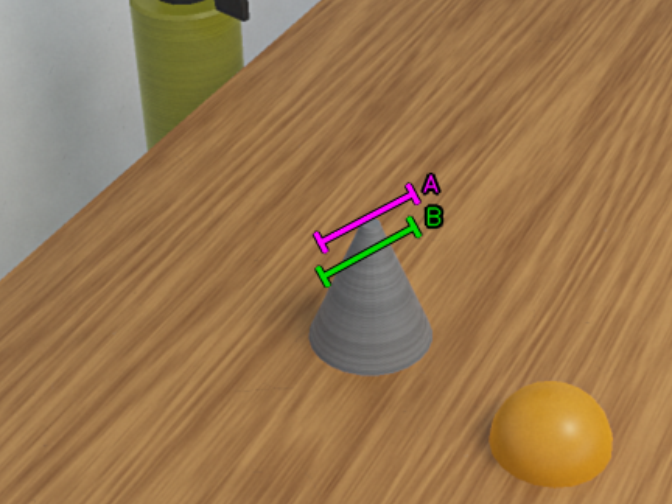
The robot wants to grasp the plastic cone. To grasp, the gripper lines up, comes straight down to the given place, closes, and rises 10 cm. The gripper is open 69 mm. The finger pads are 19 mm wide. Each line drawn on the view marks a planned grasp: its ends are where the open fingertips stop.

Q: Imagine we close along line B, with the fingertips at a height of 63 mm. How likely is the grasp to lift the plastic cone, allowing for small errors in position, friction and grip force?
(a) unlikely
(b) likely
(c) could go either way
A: b
